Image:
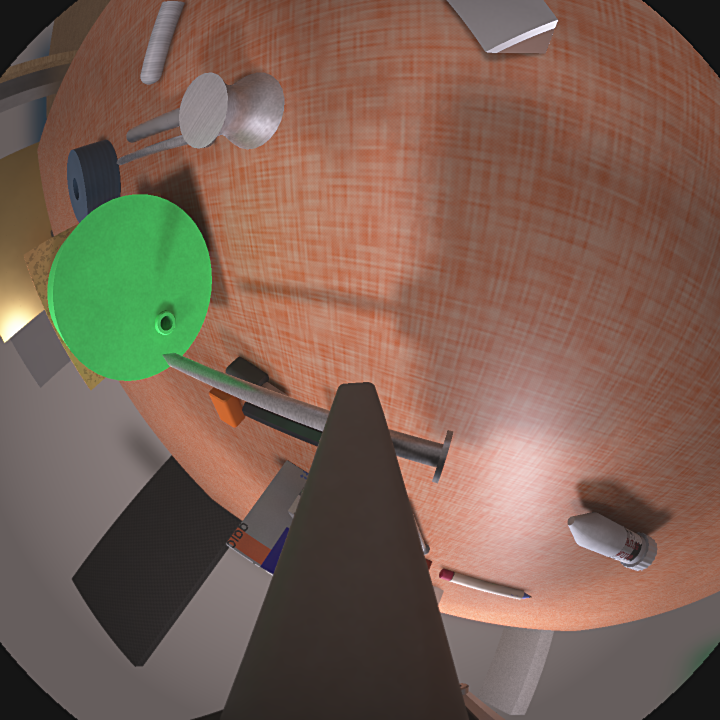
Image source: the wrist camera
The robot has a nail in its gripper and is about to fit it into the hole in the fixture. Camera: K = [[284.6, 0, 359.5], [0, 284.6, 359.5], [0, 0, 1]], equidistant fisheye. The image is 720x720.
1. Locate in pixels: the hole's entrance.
[166, 323]
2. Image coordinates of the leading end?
[163, 355]
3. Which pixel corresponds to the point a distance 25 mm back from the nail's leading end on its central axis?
[210, 376]
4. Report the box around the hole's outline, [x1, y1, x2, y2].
[160, 315, 172, 330]
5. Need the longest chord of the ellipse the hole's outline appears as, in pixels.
15
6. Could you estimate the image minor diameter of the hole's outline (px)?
12
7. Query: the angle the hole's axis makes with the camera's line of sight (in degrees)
28
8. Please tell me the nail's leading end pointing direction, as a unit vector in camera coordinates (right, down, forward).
[-0.91, -0.22, 0.35]
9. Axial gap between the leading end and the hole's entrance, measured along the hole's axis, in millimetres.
7 mm
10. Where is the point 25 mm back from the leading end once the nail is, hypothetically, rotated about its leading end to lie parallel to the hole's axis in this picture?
[208, 374]
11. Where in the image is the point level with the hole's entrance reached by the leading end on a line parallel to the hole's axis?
[153, 350]
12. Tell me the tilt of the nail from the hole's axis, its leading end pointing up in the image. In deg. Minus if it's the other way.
0
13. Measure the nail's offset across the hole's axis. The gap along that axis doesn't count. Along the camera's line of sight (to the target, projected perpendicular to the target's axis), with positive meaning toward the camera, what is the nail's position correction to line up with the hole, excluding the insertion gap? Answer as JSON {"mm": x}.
{"mm": -2}
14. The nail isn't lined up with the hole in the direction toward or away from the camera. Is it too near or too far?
Too near
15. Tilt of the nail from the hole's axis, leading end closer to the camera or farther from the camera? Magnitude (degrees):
2° closer
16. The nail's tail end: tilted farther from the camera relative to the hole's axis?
Yes
